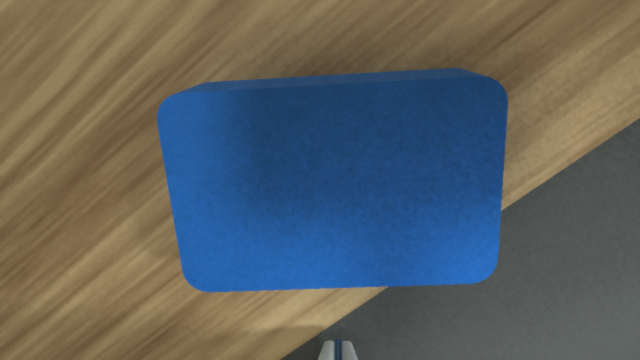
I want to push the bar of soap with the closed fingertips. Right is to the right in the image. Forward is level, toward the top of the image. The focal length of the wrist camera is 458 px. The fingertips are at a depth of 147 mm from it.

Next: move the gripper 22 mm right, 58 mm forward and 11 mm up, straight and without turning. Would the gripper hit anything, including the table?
Yes.
